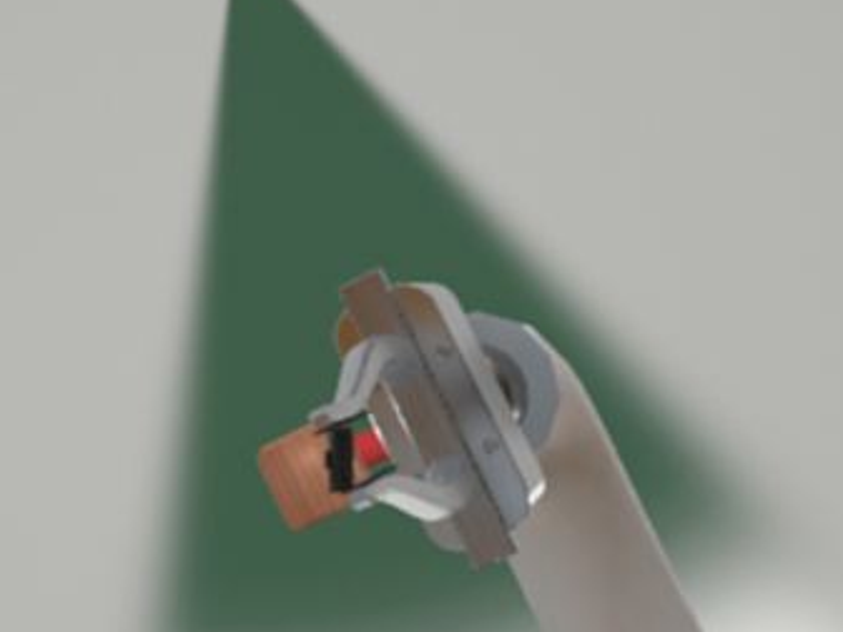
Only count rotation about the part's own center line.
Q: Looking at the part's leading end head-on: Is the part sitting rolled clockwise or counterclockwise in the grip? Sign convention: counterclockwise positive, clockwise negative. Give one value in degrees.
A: -24.7
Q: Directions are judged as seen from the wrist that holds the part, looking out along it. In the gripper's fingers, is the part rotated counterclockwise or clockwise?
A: Counterclockwise
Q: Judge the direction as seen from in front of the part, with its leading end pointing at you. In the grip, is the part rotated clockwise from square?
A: Yes
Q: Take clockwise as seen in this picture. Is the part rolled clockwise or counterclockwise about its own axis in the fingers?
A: Clockwise
